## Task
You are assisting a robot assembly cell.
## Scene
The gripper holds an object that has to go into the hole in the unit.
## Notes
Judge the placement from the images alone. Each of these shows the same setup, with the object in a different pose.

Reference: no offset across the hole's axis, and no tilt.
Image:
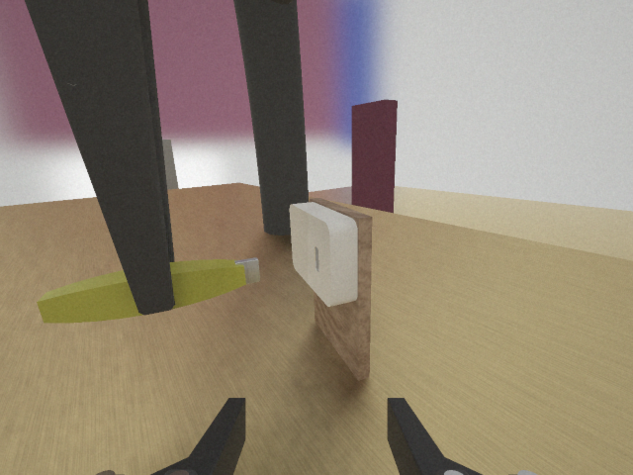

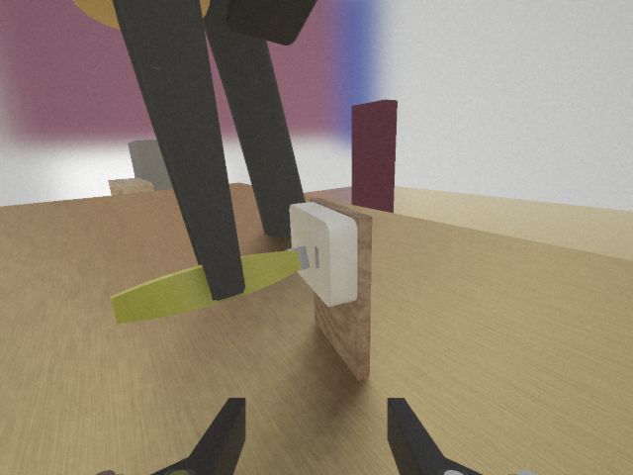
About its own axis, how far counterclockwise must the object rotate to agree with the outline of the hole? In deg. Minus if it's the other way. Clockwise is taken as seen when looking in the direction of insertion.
-17

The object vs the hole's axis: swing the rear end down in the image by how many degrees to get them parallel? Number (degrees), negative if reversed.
-5
